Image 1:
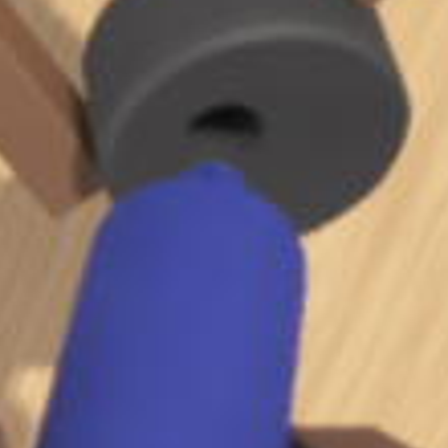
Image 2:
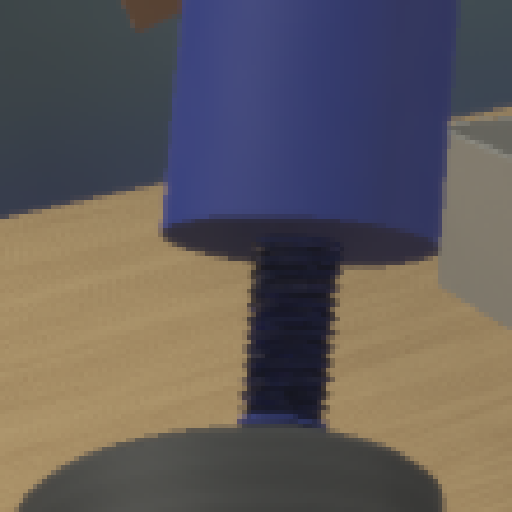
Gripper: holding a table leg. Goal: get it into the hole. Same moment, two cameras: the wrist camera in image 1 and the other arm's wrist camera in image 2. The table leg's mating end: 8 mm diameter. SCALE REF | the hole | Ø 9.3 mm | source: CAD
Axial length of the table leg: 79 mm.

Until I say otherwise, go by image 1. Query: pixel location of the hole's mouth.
(223, 134)
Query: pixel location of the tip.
(212, 191)
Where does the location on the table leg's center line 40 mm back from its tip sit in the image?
(166, 418)
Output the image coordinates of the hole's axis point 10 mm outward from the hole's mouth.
(239, 196)
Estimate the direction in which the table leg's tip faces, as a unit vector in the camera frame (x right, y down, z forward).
[0.24, -0.62, 0.74]
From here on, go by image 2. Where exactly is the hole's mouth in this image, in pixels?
(244, 483)
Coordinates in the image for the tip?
(282, 427)
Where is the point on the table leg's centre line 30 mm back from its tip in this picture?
(312, 77)
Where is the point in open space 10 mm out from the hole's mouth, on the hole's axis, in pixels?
(238, 374)
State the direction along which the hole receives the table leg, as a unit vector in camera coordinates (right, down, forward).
[0.00, 0.93, -0.37]
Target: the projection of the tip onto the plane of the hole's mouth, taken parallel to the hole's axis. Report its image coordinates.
(286, 488)
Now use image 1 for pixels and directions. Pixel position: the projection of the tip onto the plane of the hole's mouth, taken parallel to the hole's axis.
(203, 157)
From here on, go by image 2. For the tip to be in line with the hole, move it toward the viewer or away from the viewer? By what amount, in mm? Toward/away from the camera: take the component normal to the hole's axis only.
Toward, 2 mm
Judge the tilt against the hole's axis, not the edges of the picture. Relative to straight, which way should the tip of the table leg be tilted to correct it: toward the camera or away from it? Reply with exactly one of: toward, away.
toward
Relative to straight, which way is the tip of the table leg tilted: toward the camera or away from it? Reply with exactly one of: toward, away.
away
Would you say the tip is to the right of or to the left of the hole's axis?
Right
